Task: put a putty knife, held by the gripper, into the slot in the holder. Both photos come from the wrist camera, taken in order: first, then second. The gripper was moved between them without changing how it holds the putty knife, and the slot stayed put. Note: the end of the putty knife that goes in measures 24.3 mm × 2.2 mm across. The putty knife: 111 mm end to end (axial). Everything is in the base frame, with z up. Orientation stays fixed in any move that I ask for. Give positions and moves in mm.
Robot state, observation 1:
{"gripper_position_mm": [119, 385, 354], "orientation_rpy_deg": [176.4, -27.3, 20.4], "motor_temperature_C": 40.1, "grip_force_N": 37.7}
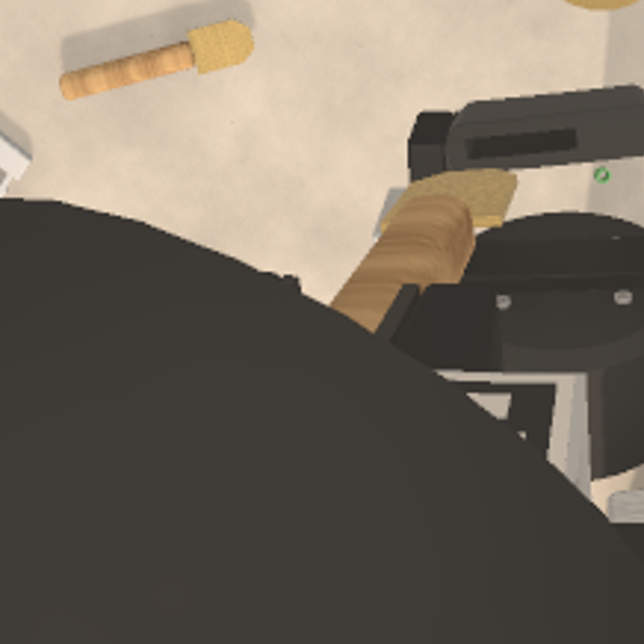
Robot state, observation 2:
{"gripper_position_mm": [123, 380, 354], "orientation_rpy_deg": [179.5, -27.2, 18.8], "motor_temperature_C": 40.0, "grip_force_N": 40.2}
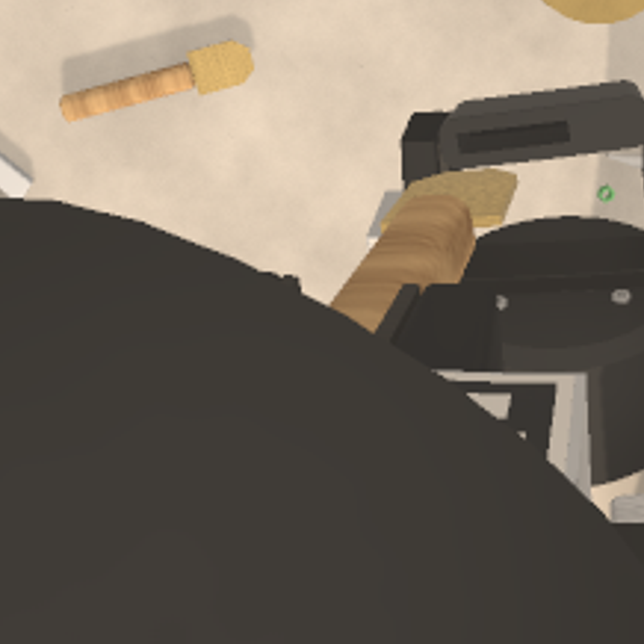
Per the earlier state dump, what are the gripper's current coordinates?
[123, 380, 354]

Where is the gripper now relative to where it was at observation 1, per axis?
[4, -5, 0]
